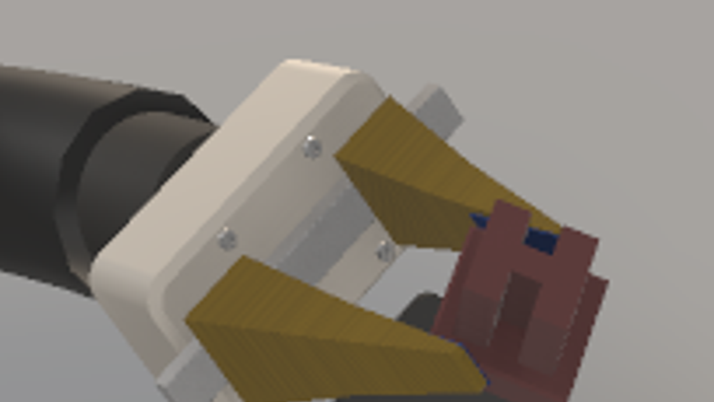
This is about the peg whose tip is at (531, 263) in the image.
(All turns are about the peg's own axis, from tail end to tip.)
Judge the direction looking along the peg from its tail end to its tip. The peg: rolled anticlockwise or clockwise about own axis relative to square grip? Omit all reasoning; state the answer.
Clockwise
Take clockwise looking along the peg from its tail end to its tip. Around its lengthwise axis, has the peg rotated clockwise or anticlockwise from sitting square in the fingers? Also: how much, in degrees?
Clockwise, 18 degrees
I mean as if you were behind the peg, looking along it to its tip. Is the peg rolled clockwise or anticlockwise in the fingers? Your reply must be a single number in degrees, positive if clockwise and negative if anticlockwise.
18
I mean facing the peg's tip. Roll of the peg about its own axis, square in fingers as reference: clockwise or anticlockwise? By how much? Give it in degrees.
Anticlockwise, 18 degrees
